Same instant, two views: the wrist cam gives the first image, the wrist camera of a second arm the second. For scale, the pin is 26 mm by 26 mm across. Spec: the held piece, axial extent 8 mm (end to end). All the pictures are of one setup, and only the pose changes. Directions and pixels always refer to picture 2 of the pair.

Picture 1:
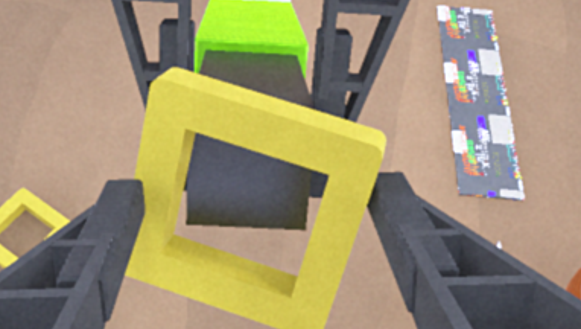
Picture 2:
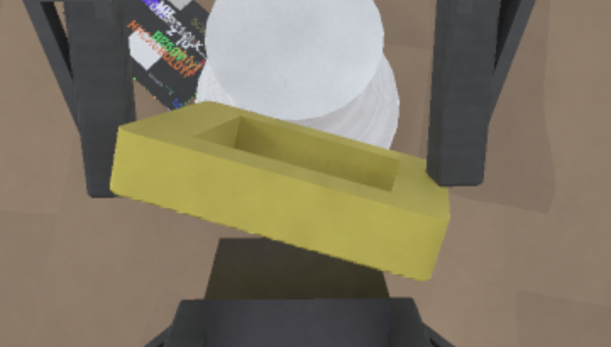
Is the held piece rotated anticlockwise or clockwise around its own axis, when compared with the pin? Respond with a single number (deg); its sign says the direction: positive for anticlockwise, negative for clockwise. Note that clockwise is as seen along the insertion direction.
-10.5

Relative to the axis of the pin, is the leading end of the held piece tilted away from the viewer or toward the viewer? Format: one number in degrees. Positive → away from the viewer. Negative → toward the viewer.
-2.5

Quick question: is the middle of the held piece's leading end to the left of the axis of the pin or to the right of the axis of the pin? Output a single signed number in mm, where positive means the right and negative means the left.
-0.3

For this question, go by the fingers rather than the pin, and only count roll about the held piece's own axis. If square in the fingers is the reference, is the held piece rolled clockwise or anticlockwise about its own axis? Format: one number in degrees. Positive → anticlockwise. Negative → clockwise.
-15.1

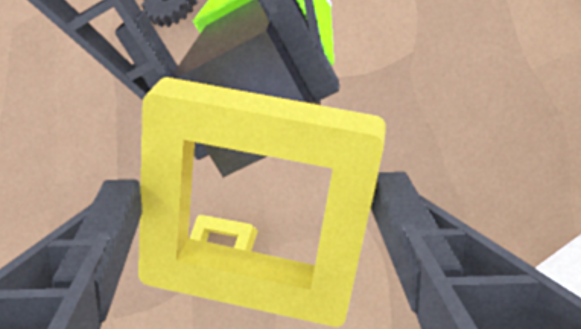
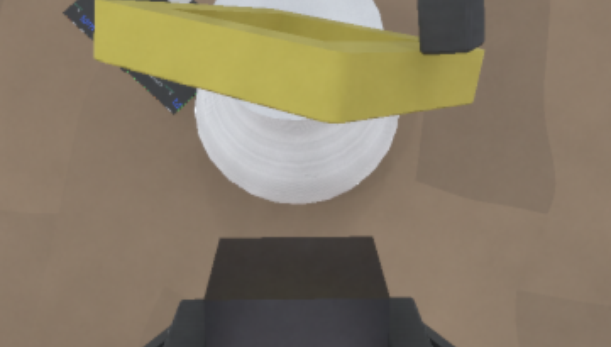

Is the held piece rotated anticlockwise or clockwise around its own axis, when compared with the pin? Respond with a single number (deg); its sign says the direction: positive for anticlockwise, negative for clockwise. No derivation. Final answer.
-35.8

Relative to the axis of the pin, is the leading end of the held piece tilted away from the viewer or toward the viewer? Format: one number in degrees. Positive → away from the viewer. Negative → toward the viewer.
-0.1

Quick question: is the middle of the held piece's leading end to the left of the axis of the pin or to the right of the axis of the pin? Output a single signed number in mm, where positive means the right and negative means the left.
-0.3

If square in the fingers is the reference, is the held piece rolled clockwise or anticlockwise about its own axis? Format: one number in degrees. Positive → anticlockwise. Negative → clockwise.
-7.5

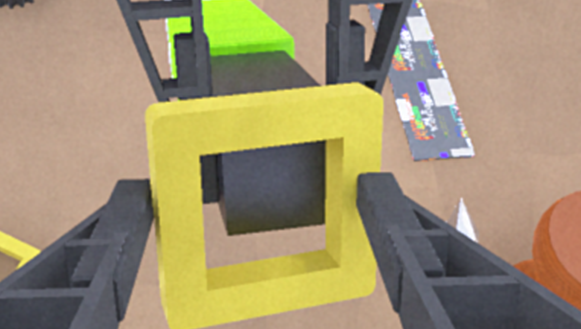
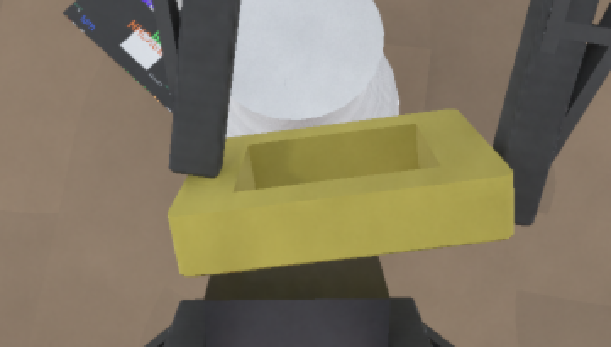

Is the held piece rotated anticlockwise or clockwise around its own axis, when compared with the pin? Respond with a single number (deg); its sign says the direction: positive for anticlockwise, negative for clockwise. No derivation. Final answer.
-1.3

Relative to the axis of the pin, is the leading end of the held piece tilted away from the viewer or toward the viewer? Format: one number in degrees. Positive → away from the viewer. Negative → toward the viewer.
0.3

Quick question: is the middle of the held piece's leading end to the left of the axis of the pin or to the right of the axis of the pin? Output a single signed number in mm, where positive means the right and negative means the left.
6.5

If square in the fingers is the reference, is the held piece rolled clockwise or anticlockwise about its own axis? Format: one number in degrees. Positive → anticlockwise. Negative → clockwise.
0.0
